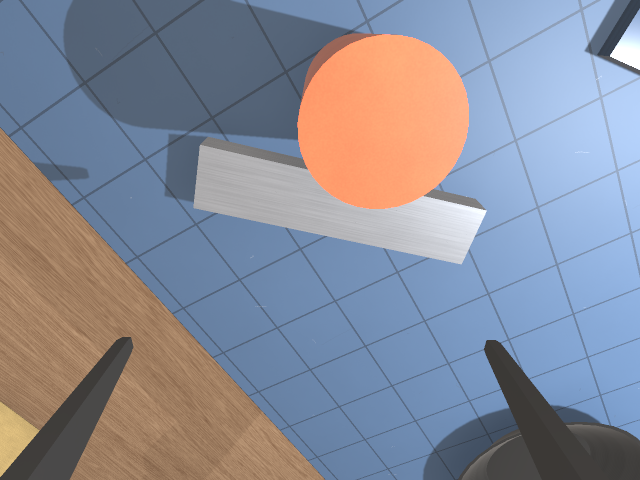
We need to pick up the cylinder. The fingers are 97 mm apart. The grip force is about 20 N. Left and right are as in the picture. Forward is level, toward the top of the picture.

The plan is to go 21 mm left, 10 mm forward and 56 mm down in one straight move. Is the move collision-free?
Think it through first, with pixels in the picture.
Path of the gripper's tip: (310, 343) to (256, 224)
Height above the table: 136 mm to 80 mm
Nothing is in the way.
Answer: Yes
